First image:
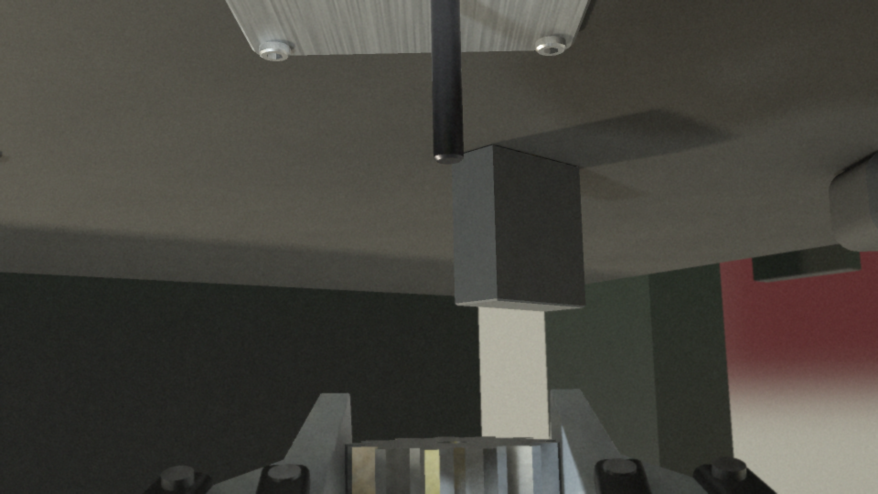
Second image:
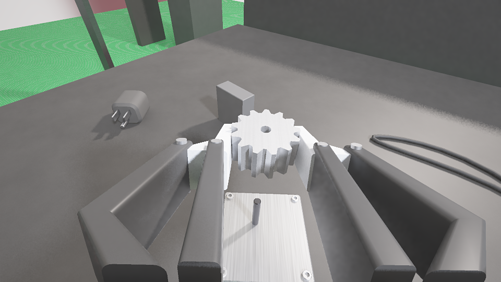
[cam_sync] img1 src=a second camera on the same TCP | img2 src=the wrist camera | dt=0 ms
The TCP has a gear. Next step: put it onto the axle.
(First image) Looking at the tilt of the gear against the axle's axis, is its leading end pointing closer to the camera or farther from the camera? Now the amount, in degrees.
0°
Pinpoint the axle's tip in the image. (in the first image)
(448, 161)
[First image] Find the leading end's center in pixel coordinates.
(451, 442)
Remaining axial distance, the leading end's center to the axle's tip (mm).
50 mm
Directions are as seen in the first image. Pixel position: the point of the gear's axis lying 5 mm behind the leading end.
(452, 472)
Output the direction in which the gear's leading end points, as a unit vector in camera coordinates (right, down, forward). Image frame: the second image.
[-0.04, 0.74, 0.68]
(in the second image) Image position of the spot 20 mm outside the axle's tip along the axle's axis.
(259, 184)
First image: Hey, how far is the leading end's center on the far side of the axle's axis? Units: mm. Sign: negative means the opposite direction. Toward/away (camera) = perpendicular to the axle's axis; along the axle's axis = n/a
0
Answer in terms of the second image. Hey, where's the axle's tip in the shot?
(257, 200)
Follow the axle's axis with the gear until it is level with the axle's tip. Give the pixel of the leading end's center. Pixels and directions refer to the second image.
(258, 200)
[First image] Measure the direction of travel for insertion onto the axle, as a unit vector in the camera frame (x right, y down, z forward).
[-0.02, -0.99, 0.16]
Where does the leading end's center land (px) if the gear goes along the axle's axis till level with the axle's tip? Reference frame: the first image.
(445, 161)
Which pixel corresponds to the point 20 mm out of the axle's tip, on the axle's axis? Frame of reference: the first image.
(451, 270)
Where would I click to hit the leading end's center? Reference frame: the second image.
(263, 153)
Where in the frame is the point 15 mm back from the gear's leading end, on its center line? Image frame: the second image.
(265, 133)
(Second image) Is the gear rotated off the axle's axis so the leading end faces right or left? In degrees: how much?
0°
